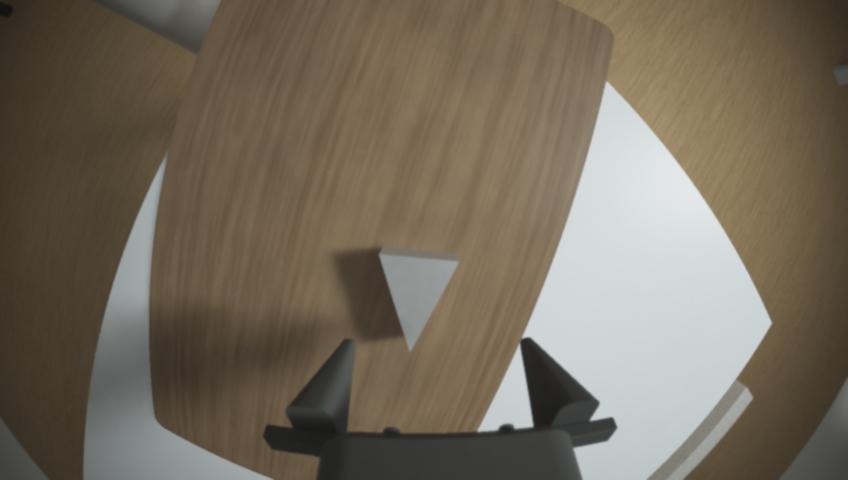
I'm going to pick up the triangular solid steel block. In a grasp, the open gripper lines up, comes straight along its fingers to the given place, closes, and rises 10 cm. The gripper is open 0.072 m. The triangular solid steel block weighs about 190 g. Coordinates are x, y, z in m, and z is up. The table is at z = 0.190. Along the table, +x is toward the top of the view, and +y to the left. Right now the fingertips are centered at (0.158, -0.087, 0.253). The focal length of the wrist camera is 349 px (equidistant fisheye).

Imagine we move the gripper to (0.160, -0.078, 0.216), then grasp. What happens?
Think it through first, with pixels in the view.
Open fingertips: (349, 309) and (485, 309)
Their height above the table: 0.026 m
Way in: clear.
Between the pads: nothing. They close 0.003 m short of it.
Answer: The fingers miss it, and close on air.

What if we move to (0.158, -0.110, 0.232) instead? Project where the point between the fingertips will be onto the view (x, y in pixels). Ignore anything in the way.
(482, 324)

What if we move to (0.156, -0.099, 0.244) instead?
(462, 340)
